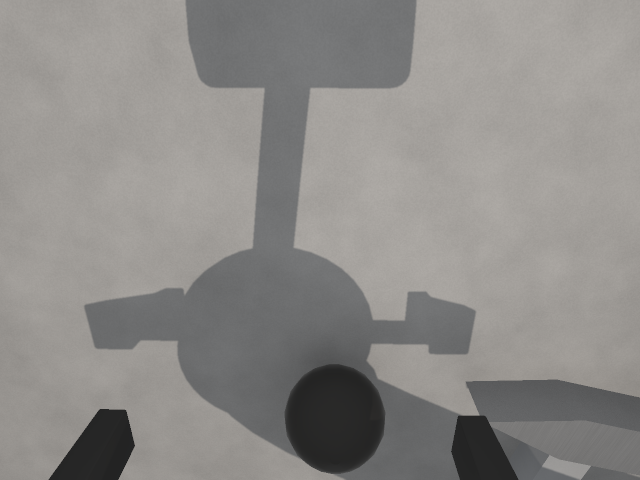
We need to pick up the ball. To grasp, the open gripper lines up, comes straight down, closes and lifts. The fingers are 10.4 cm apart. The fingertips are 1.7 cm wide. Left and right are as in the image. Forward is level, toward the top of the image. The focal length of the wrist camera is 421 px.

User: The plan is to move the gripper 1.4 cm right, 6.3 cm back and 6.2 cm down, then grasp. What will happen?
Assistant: It's held firmly, and lifts cleanly.

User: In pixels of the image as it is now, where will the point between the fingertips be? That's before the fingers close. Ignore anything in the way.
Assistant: [332, 421]

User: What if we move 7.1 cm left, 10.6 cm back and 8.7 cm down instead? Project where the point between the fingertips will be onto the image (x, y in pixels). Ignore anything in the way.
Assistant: [192, 438]

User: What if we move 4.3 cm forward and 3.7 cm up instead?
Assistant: [271, 429]

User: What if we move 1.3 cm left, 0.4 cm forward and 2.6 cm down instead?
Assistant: [261, 367]

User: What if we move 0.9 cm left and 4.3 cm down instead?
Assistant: [278, 346]
